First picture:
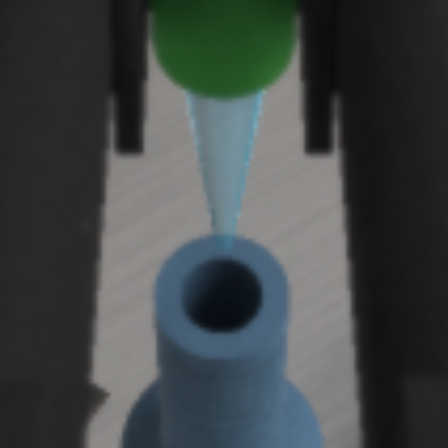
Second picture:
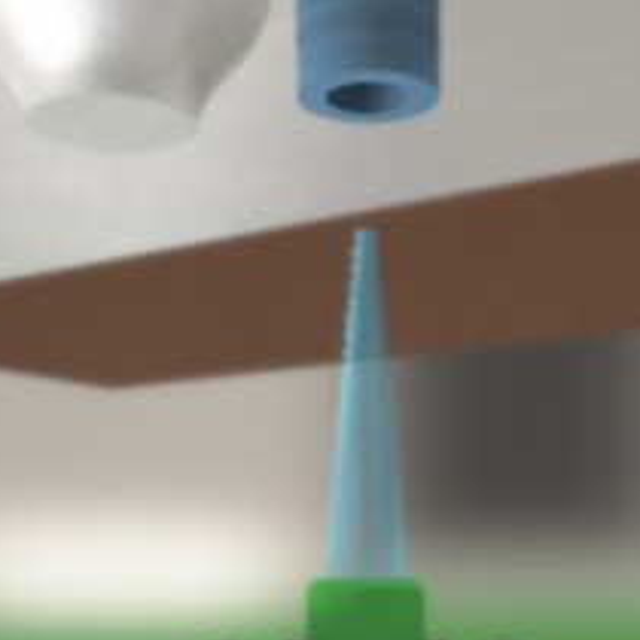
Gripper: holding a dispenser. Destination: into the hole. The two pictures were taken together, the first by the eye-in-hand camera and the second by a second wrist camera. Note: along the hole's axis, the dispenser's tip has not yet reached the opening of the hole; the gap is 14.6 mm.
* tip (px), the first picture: [223, 241]
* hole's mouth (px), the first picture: [221, 295]
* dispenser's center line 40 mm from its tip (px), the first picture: [223, 33]
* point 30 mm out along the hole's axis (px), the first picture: [221, 160]
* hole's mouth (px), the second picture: [368, 98]
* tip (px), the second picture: [365, 231]
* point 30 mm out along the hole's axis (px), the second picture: [368, 375]
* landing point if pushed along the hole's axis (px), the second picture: [365, 95]
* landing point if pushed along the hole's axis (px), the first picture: [223, 303]

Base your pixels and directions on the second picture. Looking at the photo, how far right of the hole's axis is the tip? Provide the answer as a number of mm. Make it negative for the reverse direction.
-0.3

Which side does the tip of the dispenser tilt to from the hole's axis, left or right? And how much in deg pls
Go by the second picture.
0.0°

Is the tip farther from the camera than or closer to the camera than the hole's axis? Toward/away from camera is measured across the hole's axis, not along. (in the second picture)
closer

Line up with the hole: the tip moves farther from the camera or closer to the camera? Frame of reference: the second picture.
farther
